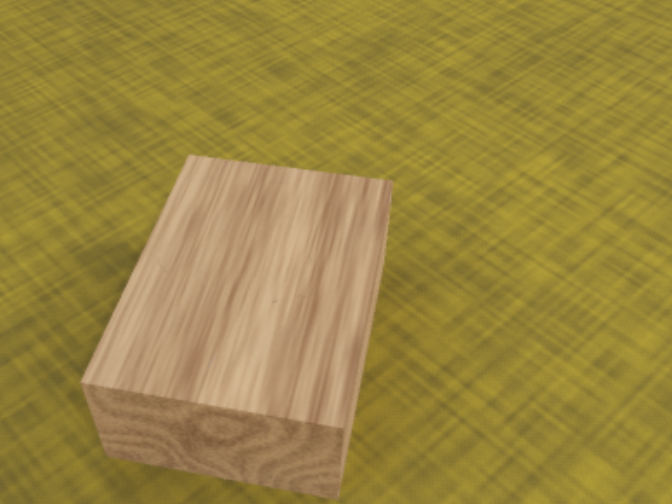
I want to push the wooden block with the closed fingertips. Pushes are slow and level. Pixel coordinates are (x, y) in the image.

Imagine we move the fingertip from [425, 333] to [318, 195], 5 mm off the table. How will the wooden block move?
It slides, and turns counterclockwise by about 25° (seen from above).
